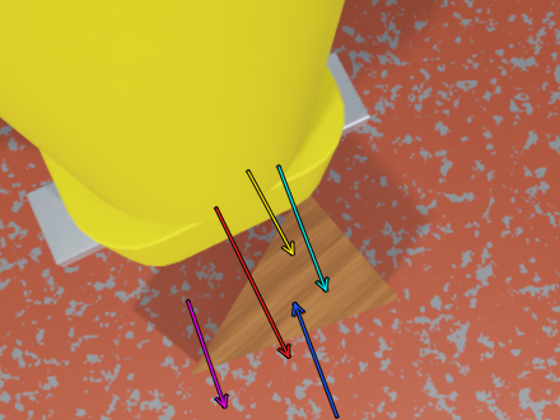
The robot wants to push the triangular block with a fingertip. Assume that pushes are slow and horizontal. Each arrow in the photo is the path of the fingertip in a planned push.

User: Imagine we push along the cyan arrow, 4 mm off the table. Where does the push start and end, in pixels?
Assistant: From (278, 166) to (325, 289)

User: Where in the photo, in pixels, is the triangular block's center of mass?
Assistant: (294, 289)

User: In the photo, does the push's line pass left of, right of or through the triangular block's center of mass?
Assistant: Right of it

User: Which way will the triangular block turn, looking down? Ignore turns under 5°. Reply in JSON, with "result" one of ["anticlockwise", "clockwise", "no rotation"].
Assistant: {"result": "clockwise"}
